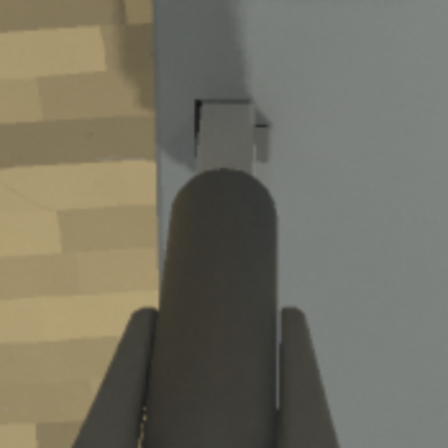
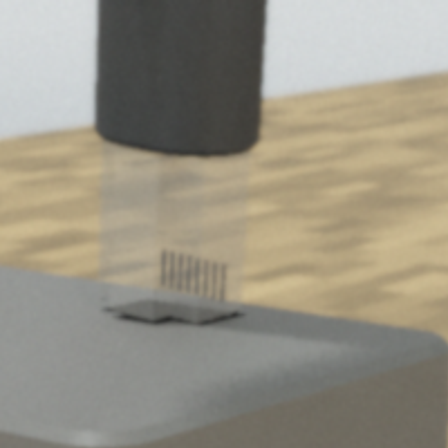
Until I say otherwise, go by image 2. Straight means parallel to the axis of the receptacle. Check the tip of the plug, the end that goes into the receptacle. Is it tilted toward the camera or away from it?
Away from it
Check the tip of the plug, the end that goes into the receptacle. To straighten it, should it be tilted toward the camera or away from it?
Toward the camera
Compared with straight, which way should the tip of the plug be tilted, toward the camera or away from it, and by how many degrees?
Toward the camera, 4.9°
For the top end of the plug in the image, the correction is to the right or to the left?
left
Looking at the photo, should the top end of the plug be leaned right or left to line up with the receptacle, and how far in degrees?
Left, 2.1°
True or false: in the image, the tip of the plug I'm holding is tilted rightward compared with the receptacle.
False
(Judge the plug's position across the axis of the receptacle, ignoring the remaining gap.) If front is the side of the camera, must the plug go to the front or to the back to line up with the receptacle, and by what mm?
To the back, 1 mm.
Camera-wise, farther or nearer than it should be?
Nearer
